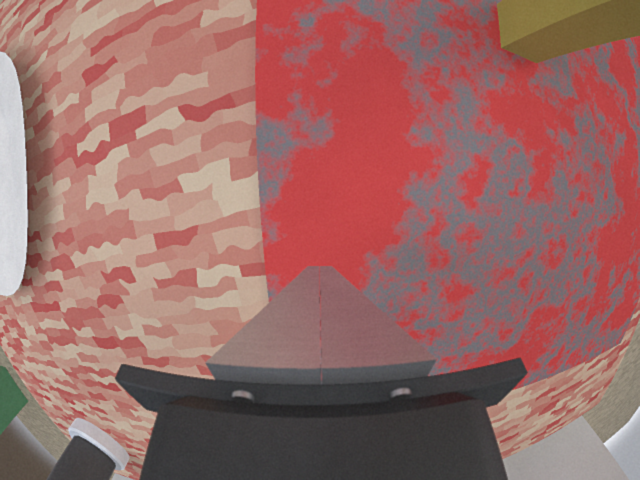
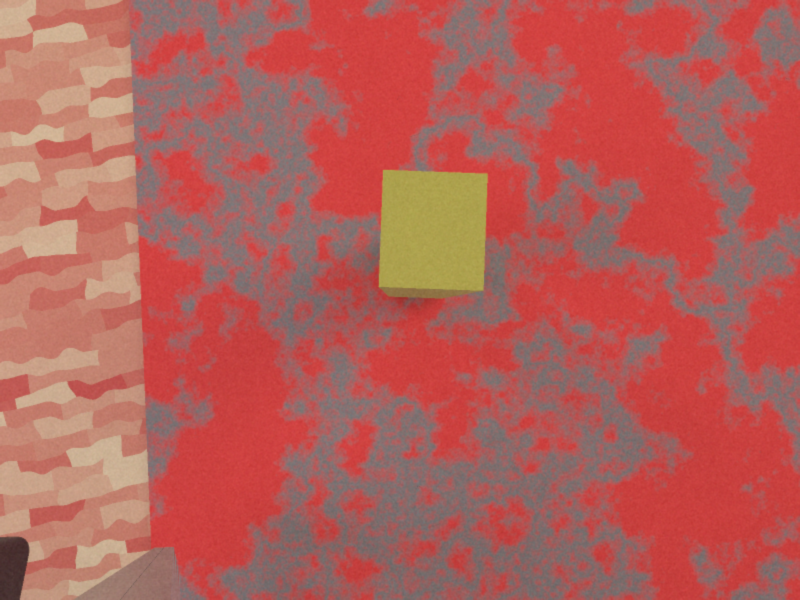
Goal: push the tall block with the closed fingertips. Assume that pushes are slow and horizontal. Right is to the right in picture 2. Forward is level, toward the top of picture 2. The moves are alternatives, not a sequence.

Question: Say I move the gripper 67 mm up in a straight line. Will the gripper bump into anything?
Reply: No

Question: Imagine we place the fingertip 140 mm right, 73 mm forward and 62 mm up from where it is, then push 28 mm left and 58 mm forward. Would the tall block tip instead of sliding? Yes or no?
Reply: Yes
